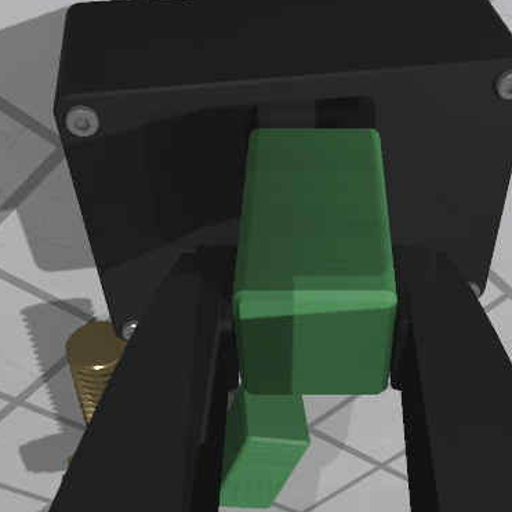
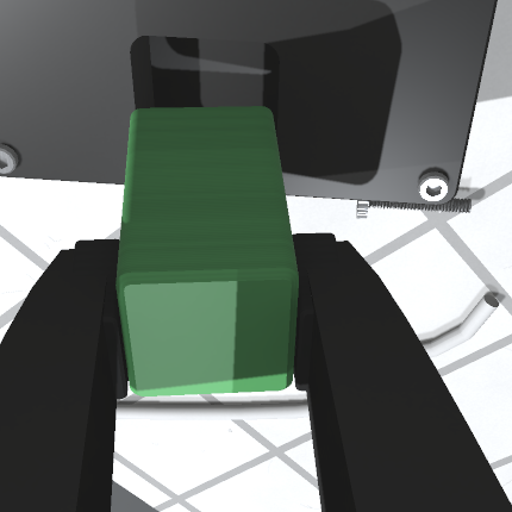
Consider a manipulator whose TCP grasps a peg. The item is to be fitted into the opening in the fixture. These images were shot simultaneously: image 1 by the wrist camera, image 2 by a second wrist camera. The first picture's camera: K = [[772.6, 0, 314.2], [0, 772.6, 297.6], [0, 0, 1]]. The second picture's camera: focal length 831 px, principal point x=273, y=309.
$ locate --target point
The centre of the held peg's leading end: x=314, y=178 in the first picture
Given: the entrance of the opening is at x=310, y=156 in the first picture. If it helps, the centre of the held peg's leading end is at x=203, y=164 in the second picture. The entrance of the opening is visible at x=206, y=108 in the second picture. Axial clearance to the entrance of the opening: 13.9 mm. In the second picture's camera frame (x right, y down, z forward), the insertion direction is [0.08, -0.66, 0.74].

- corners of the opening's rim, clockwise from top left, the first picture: x=243, y=106, x=377, y=94, x=370, y=200, x=250, y=212
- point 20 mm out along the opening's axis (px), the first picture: x=325, y=212
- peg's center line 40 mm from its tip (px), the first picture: x=314, y=317
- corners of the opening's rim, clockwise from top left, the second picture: x=128, y=34, x=280, y=43, x=275, y=174, x=140, y=165
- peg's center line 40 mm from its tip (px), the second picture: x=209, y=306
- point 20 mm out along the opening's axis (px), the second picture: x=190, y=161
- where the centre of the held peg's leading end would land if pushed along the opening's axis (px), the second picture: x=213, y=128
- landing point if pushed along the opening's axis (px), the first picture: x=304, y=140
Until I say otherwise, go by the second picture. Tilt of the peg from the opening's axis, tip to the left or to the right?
left
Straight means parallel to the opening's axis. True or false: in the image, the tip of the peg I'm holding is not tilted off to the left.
False
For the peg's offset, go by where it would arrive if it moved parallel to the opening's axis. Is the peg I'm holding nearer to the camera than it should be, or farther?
It's farther than it should be.
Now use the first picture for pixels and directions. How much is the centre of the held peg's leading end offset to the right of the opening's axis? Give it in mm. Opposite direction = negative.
-0.4
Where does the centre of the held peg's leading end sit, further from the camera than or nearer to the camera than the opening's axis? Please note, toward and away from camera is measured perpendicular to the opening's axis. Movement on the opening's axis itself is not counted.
nearer
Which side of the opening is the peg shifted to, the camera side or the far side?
The camera side, 4.6 mm.
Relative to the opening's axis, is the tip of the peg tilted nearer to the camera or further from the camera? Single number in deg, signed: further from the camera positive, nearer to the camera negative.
+3
